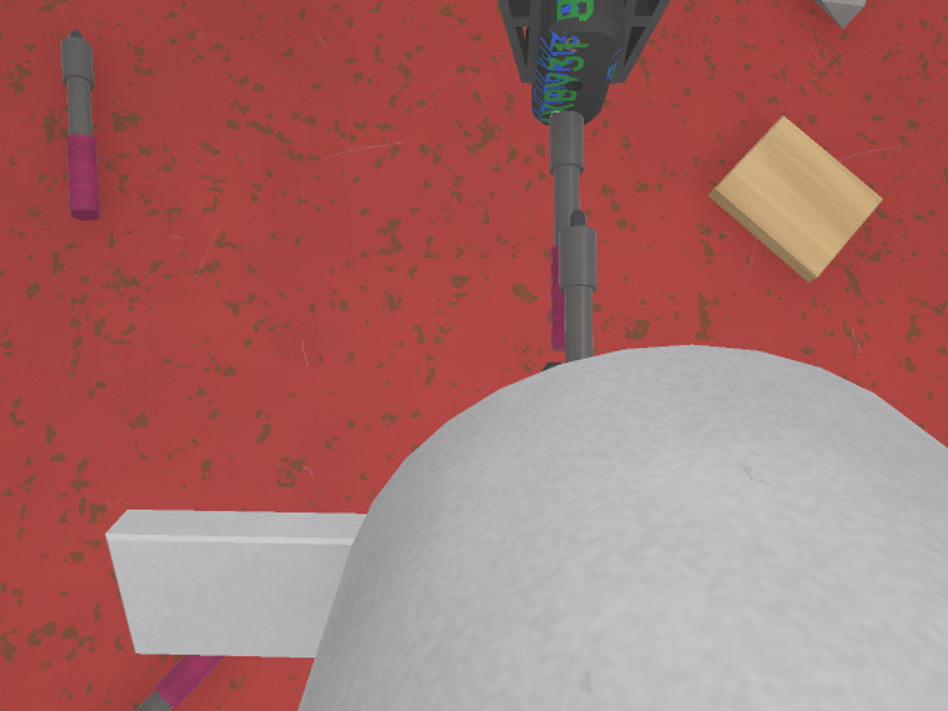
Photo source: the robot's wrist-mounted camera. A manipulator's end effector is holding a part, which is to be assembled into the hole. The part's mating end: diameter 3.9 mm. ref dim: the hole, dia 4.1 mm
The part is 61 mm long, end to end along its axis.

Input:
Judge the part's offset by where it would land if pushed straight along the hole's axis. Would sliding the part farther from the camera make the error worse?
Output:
Yes
